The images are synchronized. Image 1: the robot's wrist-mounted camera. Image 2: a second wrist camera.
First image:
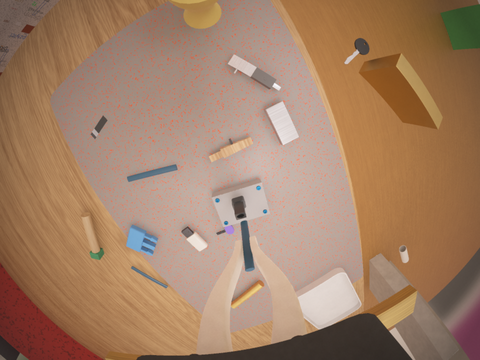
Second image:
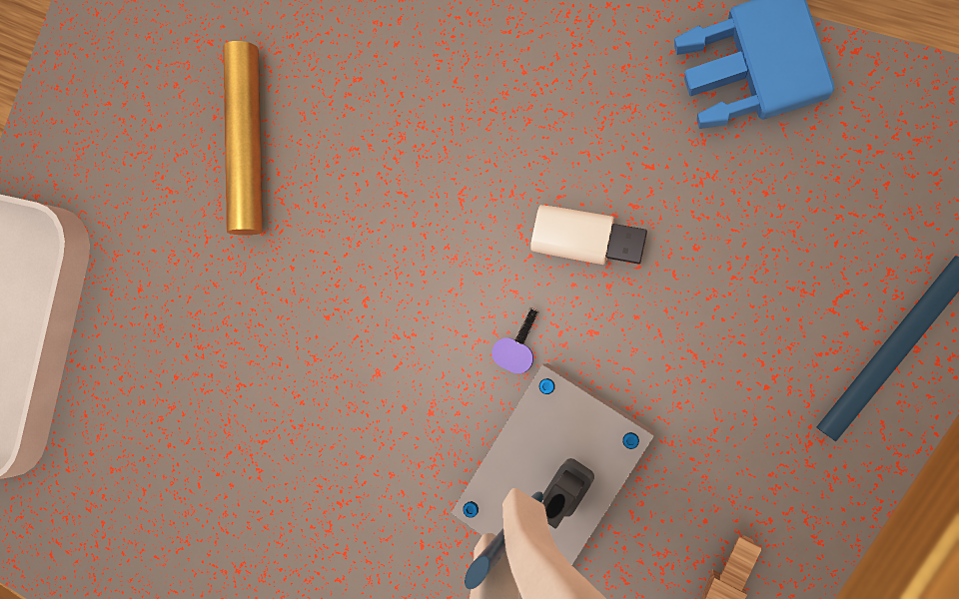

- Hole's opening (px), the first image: (240, 216)
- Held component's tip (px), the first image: (243, 221)
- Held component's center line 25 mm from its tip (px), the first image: (245, 235)
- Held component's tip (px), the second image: (534, 502)
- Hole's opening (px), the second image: (555, 506)
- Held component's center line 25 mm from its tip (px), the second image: (519, 521)
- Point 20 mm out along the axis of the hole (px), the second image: (544, 522)
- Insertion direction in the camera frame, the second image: [0.25, 0.07, 0.97]
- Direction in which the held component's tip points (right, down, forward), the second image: [0.23, 0.08, 0.97]
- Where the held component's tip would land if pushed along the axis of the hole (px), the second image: (537, 499)
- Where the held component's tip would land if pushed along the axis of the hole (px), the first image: (243, 219)
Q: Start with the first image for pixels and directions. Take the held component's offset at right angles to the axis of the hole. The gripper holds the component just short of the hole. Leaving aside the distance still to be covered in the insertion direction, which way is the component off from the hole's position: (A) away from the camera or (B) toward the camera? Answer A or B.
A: A
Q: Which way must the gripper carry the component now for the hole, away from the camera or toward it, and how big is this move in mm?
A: Toward the camera, 5.1 mm.
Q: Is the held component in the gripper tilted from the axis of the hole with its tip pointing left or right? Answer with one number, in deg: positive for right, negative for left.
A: +1
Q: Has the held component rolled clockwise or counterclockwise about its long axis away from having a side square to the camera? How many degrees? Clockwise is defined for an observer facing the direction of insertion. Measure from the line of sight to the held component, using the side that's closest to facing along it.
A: Unclear from this view: somewhere between 9° clockwise and 29° counterclockwise. A closer look or another angle would help.
